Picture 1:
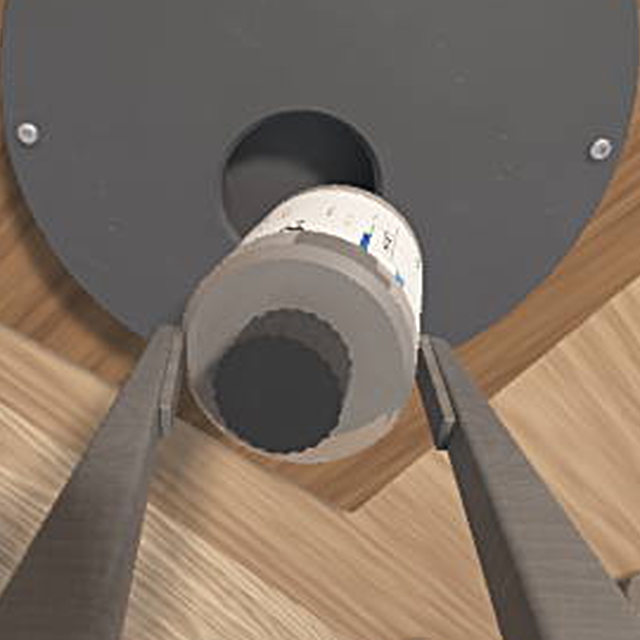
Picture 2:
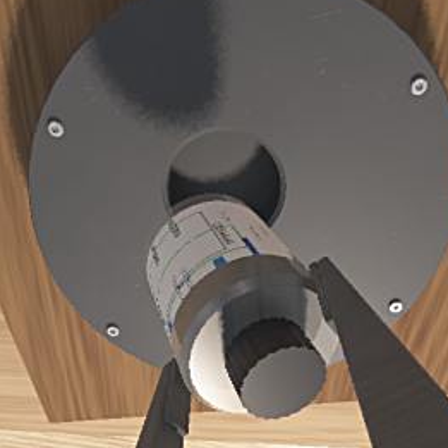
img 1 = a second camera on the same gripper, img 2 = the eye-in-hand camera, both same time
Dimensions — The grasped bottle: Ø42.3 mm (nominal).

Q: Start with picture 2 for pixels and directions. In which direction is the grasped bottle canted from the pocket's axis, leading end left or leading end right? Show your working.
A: Leading end at (204, 252)
50 mm back along its center line: (255, 336)
If it were straight, that would be at (198, 342)
The difference has a component of 56.9 px right
At about 3.91 px/mm, that's 56.9 / 3.91 = 14.6 mm
Its tail end leans asin(14.6 / 50) = 17° that way, so its leading end points left
=> Left
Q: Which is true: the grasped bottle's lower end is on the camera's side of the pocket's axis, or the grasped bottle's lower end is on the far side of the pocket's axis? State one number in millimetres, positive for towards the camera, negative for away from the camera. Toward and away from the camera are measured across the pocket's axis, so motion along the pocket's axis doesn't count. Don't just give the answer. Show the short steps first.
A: Picture 2: leading end at (204, 252), pocket at (223, 191)
Picture 1: leading end at (335, 269), pocket at (298, 195)
Let g be the gap along the axis, d the offset away from picture 2's camera, and s the offset to the right in picture 2
s ≈ -6.1 mm
In picture 2 it looks 20.0 mm out along the axis: 0.35 g + 0.94 d + 0.04 s = 20.0
In picture 1 it looks 19.0 mm out along the axis: 0.38 g - 0.57 d - 0.72 s = 19.0
Solving: g = 45.4 mm, d = 4.6 mm
=> -4.6
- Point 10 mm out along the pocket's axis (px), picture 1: (299, 208)
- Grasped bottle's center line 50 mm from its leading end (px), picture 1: (298, 348)
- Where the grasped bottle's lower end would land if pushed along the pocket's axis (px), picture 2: (208, 202)
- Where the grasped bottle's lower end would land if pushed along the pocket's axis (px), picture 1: (323, 197)
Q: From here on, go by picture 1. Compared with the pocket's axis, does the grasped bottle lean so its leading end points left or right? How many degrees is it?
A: Right, 11°
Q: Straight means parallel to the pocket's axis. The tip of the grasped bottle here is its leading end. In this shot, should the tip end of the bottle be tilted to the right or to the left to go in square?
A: It should be tilted to the left.
